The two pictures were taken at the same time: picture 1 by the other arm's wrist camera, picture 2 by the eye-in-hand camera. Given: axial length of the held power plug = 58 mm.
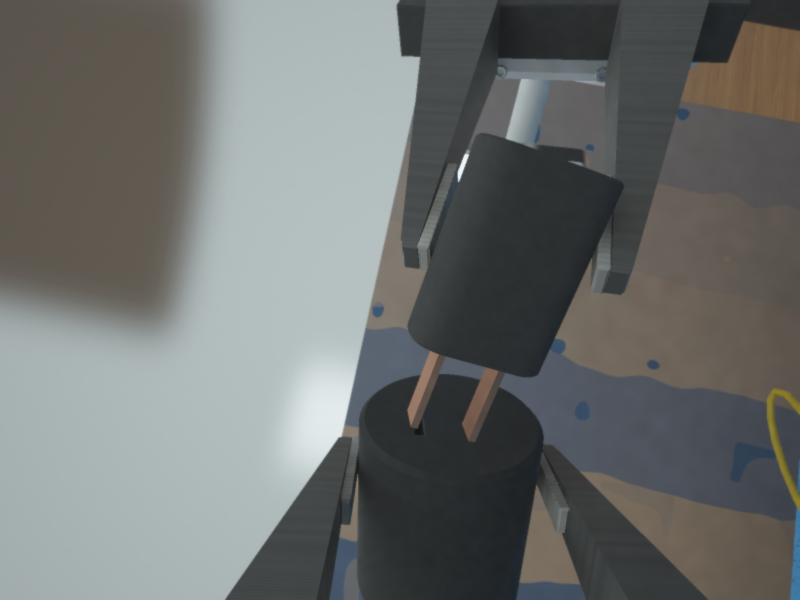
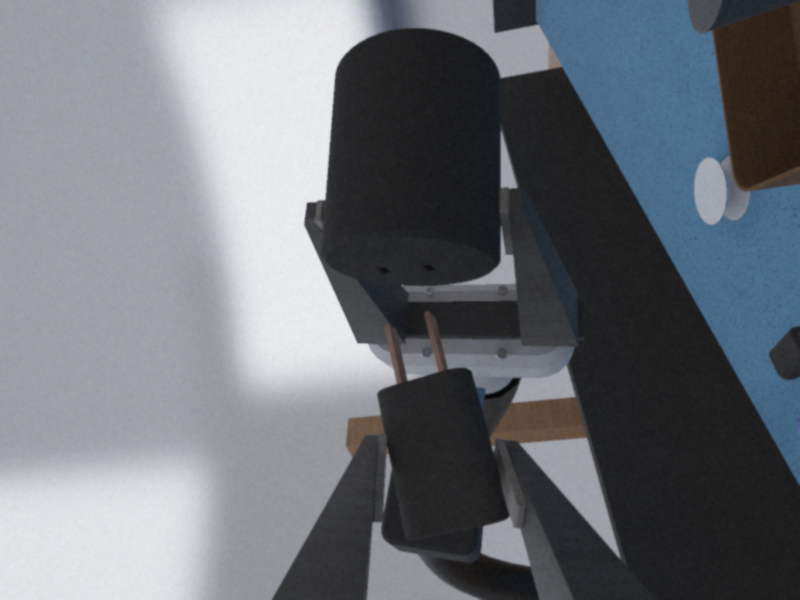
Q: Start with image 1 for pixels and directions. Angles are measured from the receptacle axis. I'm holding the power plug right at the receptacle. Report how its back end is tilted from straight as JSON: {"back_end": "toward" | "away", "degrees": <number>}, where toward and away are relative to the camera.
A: {"back_end": "away", "degrees": 6}

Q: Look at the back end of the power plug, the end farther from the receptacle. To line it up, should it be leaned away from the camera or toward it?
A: Toward it

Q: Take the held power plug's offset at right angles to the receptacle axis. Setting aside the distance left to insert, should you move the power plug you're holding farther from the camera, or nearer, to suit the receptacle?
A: Farther

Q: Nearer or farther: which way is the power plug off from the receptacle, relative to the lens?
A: Nearer

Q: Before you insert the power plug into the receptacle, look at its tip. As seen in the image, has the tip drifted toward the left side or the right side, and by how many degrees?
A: The left side, 16 degrees

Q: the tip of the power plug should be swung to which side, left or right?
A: right

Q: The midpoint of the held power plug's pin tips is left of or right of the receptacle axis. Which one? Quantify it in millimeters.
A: 1.0 mm left

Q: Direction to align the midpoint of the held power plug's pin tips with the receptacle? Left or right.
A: right

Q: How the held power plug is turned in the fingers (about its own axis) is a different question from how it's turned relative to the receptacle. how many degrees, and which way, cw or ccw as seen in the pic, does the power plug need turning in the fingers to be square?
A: 22° cw

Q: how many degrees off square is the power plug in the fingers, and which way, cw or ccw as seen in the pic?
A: 22° ccw
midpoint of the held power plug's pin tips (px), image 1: (440, 427)
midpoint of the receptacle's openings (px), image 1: (444, 426)
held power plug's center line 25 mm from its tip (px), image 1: (483, 321)
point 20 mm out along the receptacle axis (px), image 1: (450, 354)
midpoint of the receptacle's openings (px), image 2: (407, 270)
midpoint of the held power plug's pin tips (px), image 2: (409, 320)
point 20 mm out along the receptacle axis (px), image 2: (404, 343)
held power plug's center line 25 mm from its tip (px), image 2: (428, 403)
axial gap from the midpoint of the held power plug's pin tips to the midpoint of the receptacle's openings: 10.9 mm
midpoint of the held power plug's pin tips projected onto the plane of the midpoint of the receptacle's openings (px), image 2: (410, 284)
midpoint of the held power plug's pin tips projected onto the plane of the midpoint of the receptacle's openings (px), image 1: (436, 469)
